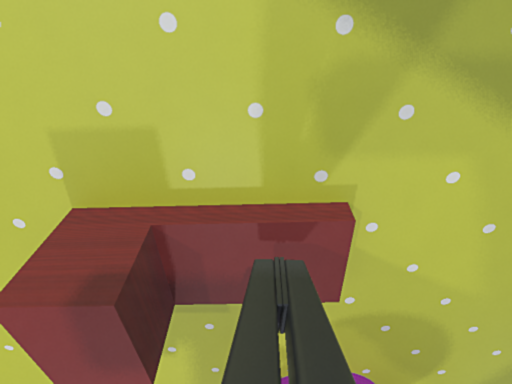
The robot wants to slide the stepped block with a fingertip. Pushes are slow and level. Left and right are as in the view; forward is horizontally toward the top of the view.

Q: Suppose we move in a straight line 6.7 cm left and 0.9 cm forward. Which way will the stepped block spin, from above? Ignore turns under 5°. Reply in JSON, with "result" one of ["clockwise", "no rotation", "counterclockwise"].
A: {"result": "counterclockwise"}
